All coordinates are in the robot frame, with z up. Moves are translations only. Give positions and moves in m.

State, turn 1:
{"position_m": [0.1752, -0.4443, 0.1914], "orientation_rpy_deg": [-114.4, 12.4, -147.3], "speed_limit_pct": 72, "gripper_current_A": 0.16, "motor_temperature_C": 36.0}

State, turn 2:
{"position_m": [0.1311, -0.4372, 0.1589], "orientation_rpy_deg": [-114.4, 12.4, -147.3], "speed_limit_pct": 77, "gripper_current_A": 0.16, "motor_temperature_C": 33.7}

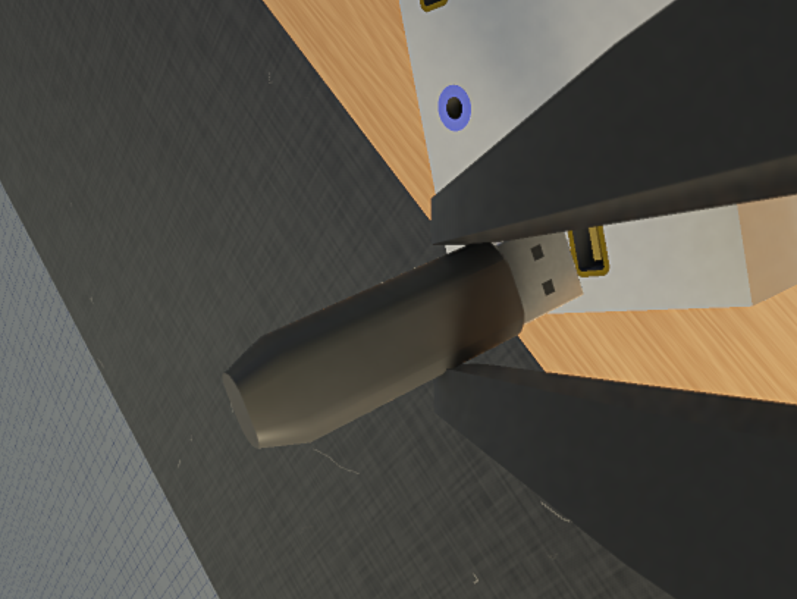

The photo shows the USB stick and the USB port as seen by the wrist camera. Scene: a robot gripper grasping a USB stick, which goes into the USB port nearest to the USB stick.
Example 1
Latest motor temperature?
33.7 C
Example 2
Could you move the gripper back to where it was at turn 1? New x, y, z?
[0.1752, -0.4443, 0.1914]
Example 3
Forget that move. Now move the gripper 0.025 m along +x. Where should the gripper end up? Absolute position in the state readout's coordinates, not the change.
[0.1561, -0.4372, 0.1589]
